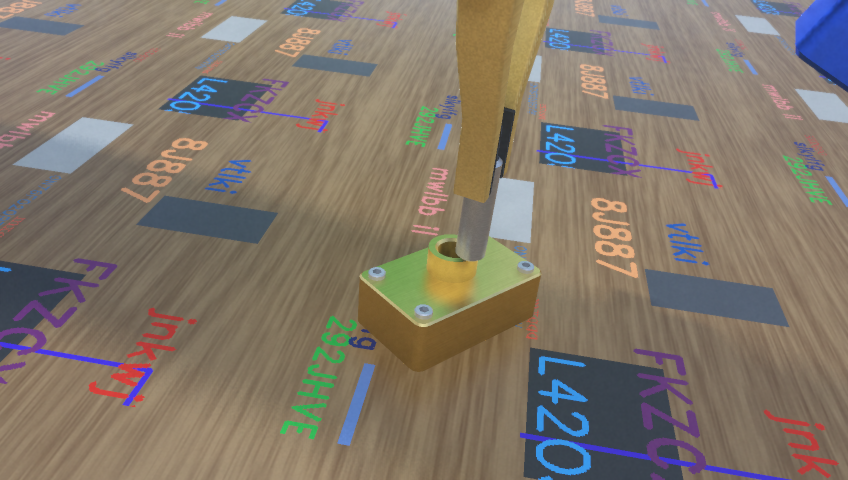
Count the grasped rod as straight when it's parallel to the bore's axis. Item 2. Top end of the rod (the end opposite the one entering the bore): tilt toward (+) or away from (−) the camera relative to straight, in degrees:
4°

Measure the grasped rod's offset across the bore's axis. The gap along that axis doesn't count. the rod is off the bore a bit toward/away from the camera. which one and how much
toward, 6 mm

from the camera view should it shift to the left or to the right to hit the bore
to the left

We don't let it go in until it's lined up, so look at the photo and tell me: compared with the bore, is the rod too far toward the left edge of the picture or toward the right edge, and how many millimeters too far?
Toward the right edge, 6 mm

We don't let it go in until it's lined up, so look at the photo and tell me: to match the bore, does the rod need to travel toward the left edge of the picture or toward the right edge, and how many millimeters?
Toward the left edge, 6 mm
